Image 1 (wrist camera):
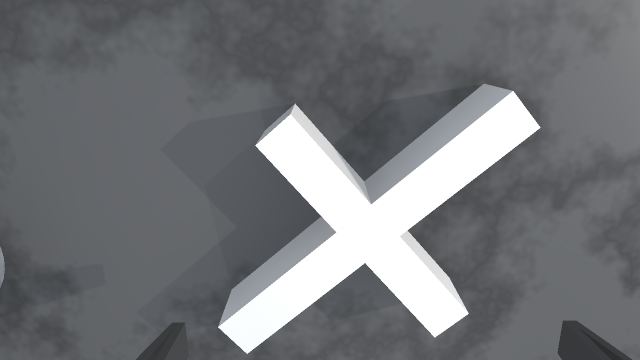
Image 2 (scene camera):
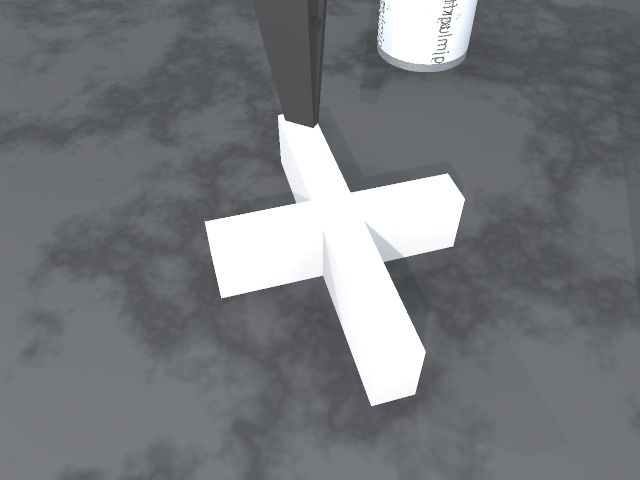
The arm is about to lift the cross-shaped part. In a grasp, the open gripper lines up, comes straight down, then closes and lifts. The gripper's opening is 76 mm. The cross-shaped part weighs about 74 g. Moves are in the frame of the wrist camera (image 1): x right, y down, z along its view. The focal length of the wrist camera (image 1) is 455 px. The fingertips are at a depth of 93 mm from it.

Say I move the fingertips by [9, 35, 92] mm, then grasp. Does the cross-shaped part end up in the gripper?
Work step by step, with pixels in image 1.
Open fingertips: [274, 346] and [462, 345]
Their height above the table: 11 mm
Way in: clear.
Between the pads: nothing. They close 11 mm to the side of it.
Answer: No
